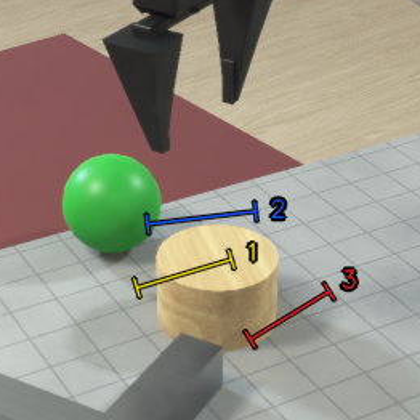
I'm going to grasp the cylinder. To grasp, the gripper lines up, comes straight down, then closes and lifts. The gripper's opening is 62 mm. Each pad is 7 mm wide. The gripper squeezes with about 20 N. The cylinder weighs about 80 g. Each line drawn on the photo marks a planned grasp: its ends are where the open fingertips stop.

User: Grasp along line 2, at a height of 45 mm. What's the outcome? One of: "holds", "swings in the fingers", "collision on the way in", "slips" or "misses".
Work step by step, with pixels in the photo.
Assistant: Open fingertips: (147, 224) and (255, 211)
Way in: clear.
Between the pads: nothing. They close 5 mm short of it.
Answer: misses
